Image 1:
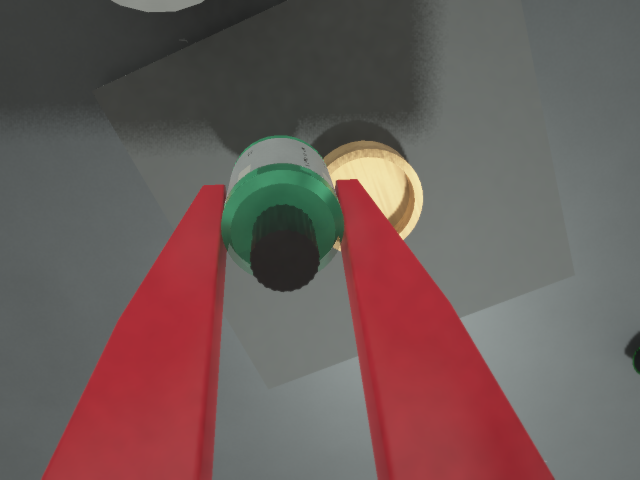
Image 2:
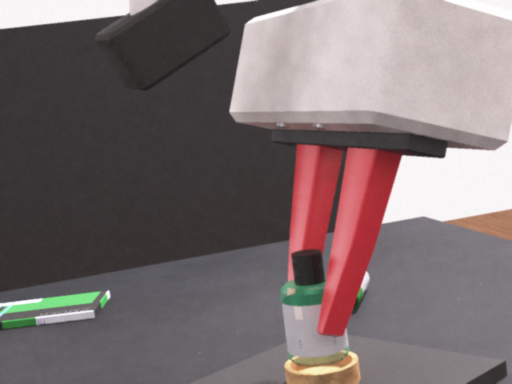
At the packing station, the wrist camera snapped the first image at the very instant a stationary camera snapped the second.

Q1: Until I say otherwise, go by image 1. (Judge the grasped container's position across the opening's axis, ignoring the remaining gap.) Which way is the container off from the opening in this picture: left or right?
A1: left

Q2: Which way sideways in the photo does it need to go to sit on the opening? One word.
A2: right

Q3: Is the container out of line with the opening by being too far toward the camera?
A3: Yes
